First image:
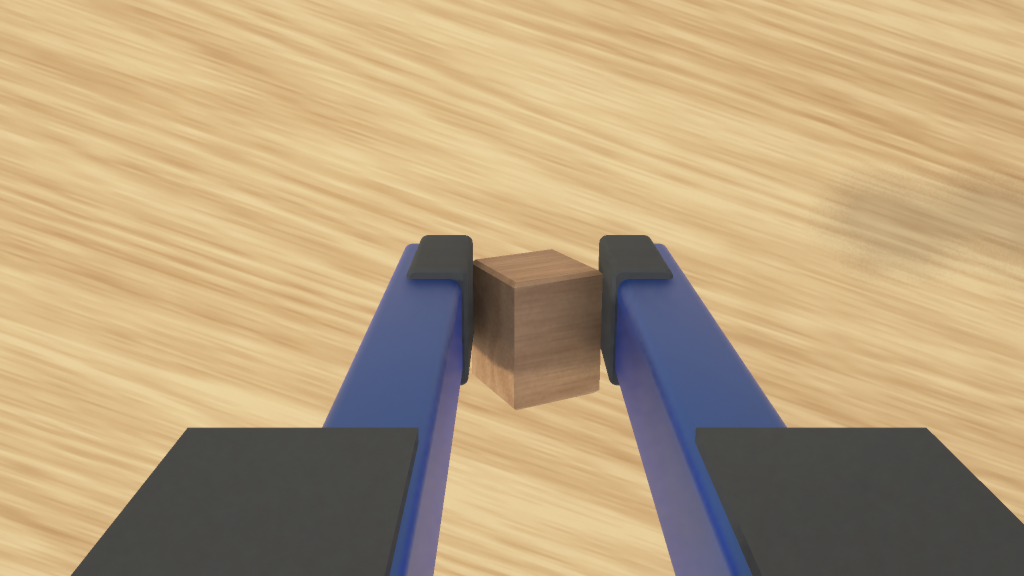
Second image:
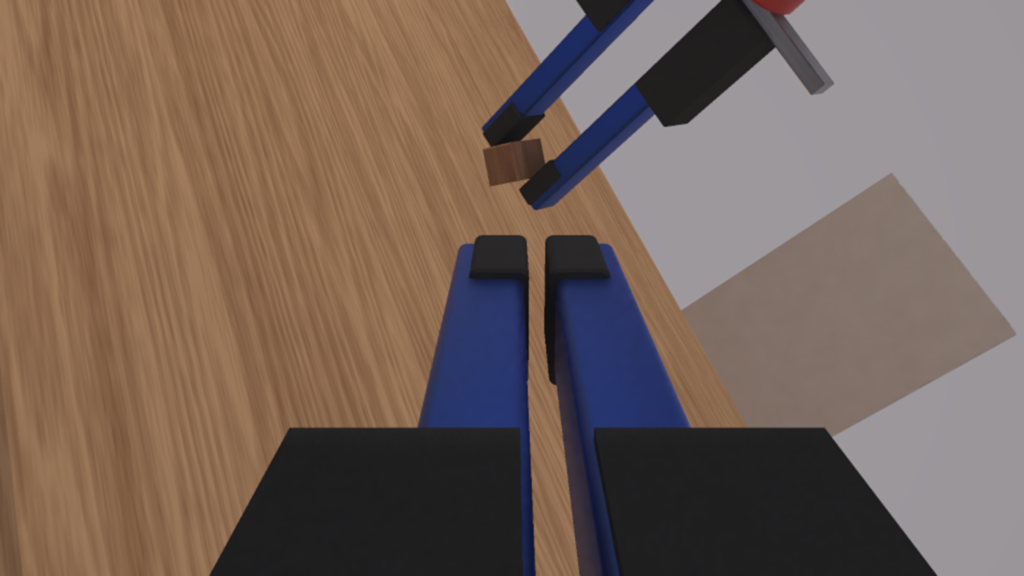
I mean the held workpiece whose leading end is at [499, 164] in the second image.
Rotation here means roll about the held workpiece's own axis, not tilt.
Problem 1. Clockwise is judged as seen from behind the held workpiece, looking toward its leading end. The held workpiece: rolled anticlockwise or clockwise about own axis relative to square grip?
anticlockwise

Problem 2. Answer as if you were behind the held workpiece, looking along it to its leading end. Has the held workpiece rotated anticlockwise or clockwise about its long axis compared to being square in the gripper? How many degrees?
anticlockwise, 27.2°
